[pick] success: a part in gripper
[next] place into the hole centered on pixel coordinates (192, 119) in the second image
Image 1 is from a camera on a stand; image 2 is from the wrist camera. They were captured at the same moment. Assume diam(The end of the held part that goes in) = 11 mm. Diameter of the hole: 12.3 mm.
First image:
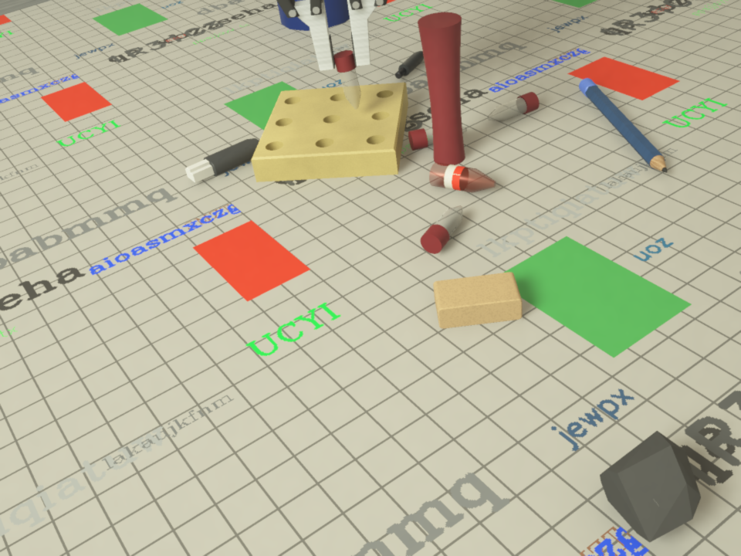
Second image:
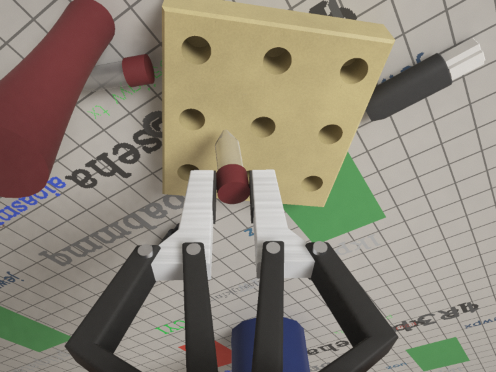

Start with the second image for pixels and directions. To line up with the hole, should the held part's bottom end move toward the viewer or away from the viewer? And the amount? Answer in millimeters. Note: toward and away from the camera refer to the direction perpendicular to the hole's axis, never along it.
0.5 mm toward
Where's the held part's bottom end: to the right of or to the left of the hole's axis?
right
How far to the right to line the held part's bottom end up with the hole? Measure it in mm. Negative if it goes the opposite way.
-15.8
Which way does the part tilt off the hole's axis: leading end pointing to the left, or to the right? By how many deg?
5.8 degrees left
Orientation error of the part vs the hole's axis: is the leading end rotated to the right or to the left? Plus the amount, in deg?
5.8 degrees left
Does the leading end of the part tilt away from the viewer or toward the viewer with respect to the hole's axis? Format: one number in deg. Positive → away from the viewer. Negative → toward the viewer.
-2.4
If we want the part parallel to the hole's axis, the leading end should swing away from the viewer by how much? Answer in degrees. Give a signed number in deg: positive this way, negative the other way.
2.4
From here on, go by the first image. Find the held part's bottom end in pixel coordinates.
[356, 108]
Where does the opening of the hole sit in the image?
[380, 115]
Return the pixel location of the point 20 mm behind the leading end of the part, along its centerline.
[349, 80]
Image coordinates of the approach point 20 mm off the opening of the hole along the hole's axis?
[377, 88]
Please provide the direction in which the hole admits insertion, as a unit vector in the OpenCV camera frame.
[0.12, 0.79, 0.60]
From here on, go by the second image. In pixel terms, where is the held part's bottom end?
[225, 131]
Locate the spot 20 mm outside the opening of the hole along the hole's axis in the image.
[188, 145]
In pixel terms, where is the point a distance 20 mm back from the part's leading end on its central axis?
[229, 161]
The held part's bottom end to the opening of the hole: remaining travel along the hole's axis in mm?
6.7 mm
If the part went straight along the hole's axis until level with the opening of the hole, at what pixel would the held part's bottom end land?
[225, 123]
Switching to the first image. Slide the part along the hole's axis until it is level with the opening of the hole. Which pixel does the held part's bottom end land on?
[357, 117]
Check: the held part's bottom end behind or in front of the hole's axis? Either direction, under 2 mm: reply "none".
behind
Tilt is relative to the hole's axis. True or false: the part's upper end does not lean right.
true
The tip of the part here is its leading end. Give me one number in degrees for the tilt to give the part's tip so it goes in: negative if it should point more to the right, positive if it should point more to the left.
+5.4°
